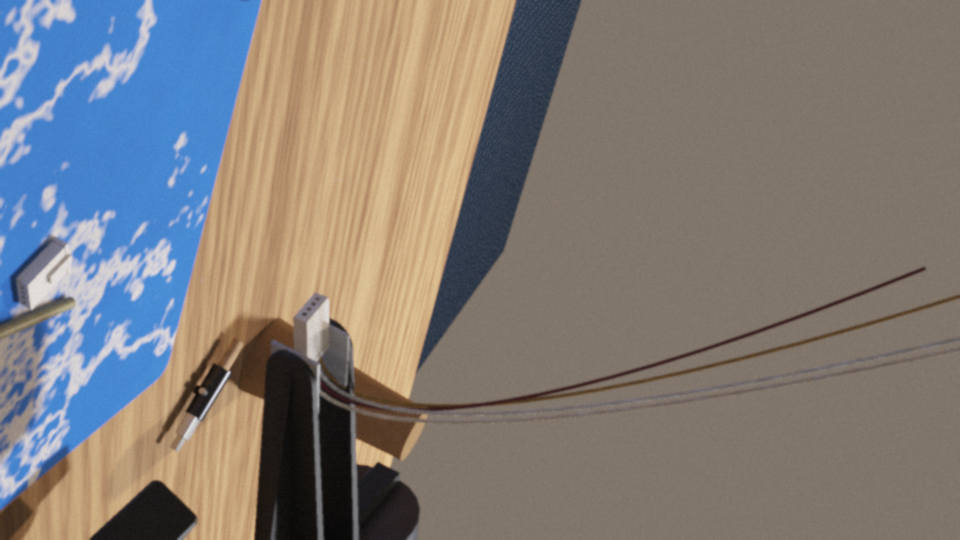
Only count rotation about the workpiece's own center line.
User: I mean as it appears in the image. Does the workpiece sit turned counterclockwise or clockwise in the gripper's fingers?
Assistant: counterclockwise
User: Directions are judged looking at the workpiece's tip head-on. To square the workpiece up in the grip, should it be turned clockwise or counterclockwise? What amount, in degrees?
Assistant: 6° clockwise
